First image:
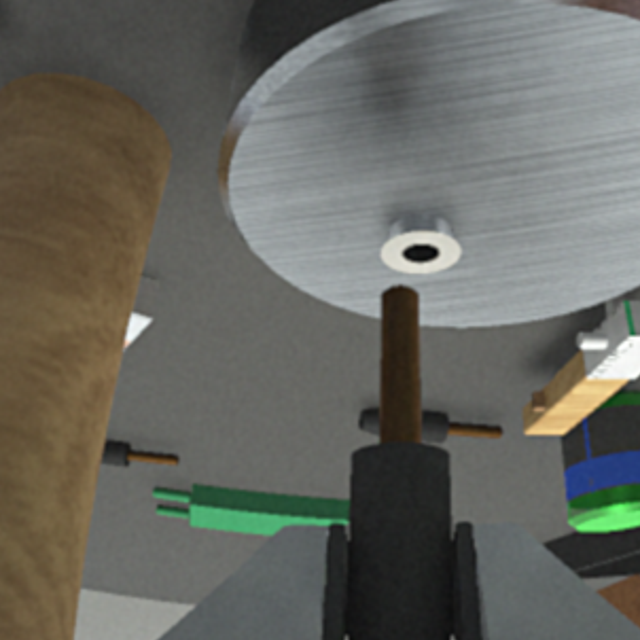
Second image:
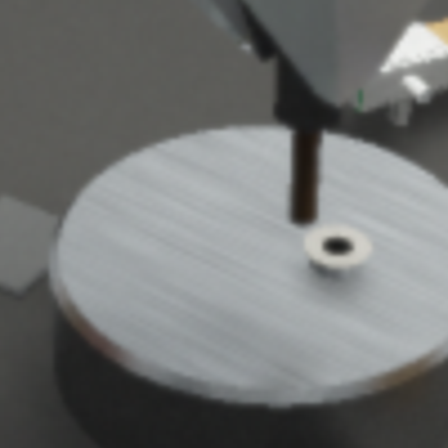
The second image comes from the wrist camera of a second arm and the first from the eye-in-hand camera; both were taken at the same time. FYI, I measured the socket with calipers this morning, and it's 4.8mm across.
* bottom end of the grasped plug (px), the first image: (399, 291)
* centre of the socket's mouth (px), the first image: (420, 253)
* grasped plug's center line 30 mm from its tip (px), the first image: (399, 582)
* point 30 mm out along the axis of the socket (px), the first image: (426, 493)
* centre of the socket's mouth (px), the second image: (337, 246)
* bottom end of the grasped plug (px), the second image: (302, 221)
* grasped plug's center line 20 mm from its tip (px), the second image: (308, 101)
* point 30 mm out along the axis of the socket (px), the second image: (350, 72)
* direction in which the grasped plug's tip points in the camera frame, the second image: [-0.04, 0.71, 0.70]
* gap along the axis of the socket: 11 mm
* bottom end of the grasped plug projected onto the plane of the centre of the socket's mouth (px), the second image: (299, 282)
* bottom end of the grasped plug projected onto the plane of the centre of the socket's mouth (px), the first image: (398, 205)

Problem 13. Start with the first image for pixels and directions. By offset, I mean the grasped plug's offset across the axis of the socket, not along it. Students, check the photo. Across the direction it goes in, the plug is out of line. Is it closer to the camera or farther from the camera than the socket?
Closer

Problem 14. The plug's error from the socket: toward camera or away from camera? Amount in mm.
Toward camera, 10 mm.

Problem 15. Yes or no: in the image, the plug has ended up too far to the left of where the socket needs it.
Yes

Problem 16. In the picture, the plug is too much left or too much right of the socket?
Too much left

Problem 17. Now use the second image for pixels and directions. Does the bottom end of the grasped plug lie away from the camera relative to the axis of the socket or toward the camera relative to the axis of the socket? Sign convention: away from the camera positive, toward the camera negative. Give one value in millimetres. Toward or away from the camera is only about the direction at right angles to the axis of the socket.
-9

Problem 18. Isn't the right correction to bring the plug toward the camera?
No

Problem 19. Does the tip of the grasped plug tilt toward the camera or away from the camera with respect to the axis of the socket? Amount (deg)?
away, 1°
